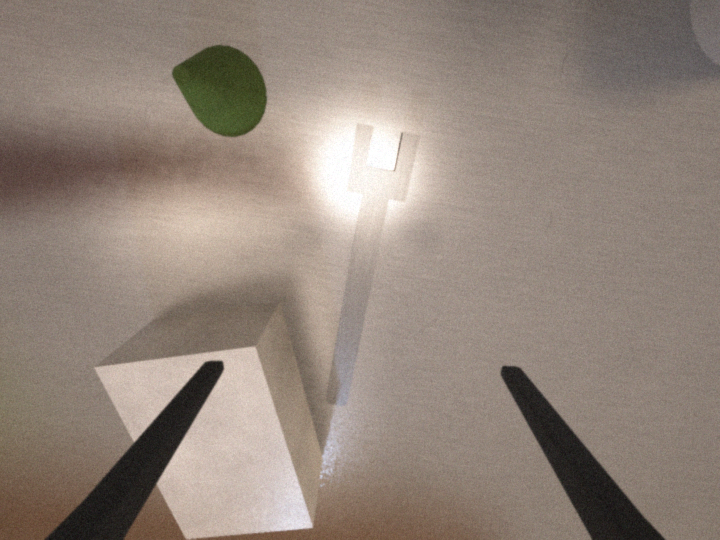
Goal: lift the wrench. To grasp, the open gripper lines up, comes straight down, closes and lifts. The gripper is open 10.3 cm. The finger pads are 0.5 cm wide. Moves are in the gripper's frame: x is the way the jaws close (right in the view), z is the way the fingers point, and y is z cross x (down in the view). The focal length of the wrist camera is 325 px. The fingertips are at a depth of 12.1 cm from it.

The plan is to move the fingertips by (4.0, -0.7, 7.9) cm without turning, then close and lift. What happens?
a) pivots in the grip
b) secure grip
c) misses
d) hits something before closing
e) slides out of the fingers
b

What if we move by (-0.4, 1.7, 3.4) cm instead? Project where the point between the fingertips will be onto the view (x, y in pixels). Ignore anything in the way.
(353, 353)

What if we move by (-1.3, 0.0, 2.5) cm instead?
(333, 332)

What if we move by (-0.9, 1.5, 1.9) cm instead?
(342, 368)

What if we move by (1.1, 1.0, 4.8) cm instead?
(384, 326)
